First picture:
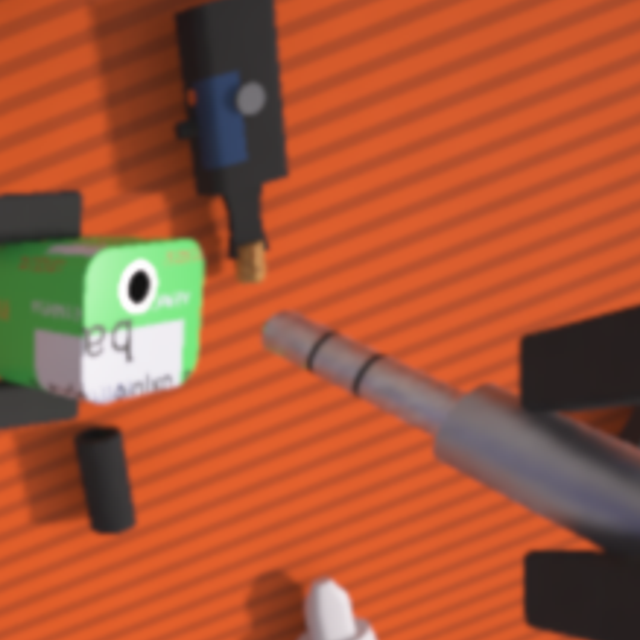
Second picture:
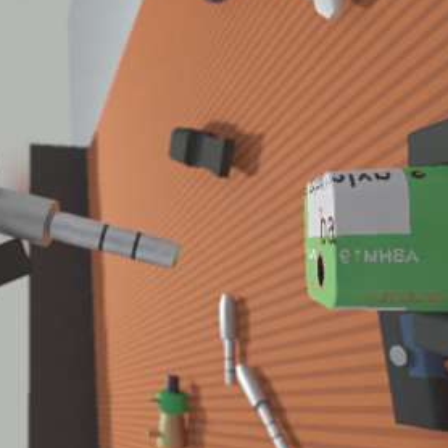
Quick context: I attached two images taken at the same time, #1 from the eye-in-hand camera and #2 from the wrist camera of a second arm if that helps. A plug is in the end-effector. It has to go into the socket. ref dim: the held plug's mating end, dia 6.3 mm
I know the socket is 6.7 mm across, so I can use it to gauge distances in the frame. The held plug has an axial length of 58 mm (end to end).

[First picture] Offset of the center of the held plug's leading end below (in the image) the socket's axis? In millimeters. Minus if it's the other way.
3.8

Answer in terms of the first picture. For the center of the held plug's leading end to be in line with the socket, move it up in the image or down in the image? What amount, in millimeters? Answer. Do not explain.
up, 3.8 mm

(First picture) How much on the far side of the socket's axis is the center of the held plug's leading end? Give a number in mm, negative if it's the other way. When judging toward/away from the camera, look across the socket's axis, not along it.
-2.4

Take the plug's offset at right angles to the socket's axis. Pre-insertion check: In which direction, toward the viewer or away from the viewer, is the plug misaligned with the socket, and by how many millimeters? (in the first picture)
Toward the viewer, 2.4 mm

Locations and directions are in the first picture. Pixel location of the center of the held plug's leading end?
[273, 327]

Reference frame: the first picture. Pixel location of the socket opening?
[138, 286]

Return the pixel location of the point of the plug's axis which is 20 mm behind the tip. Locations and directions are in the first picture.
[392, 386]

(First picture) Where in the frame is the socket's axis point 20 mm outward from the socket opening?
[235, 296]

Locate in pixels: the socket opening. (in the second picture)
[320, 270]

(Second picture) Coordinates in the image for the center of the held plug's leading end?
[178, 256]

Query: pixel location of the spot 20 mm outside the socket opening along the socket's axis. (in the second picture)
[222, 270]

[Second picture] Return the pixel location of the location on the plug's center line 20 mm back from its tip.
[92, 234]

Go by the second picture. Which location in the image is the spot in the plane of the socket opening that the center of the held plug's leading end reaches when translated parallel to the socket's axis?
[323, 255]

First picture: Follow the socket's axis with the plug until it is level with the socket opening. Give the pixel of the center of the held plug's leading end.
[125, 308]

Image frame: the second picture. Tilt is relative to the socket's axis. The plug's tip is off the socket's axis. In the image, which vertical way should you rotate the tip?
Up
